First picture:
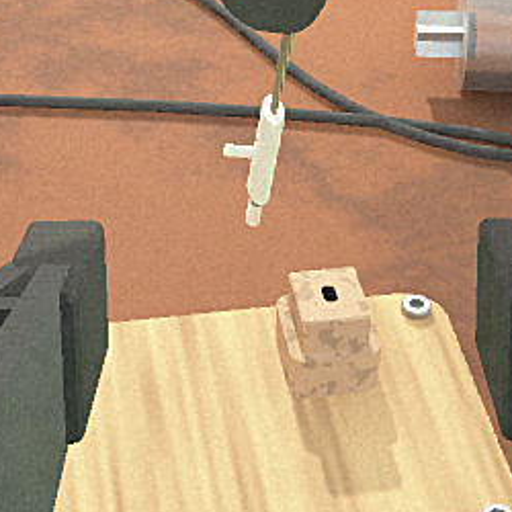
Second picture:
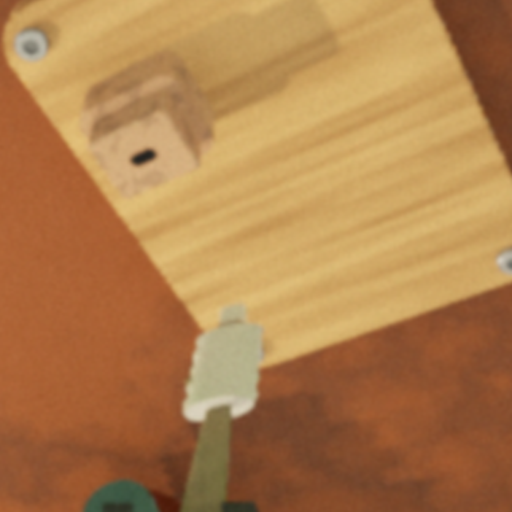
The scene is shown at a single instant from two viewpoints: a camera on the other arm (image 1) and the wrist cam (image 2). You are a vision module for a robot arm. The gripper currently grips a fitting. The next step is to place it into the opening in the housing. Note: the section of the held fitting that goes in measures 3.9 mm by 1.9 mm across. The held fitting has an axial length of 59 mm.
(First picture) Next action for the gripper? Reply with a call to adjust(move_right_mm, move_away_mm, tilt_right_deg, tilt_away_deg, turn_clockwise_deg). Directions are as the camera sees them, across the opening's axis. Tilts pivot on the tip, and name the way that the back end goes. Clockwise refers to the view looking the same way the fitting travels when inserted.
adjust(12.9, 10.3, -8, -4, -6)
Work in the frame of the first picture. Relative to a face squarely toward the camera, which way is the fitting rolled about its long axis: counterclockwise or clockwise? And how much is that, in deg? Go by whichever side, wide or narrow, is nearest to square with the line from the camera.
Hard to tell from this view: somewhere between 5° counterclockwise and 38° counterclockwise. A closer look or another angle would help.
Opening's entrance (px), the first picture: (329, 293)
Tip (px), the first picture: (252, 219)
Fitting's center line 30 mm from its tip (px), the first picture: (284, 51)
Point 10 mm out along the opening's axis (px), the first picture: (331, 247)
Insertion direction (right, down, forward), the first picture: [-0.02, 0.83, 0.56]
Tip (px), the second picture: (234, 310)
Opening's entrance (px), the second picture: (143, 157)
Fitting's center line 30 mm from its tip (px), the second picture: (209, 468)
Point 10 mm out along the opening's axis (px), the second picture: (139, 196)
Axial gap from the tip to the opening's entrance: 2.30 cm
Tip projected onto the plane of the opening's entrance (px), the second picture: (232, 208)
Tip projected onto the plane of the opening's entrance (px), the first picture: (250, 331)
